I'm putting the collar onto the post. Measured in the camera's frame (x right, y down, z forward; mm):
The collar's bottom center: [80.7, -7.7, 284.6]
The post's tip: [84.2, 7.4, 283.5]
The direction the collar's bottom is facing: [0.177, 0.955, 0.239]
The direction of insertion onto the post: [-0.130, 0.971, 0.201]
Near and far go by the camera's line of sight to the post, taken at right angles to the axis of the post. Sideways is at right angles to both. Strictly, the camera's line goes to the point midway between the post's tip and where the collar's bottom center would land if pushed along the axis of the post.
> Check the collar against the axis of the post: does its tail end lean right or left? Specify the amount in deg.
Left, 16 deg
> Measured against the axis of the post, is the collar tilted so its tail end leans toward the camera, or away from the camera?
Toward
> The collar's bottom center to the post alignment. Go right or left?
Right
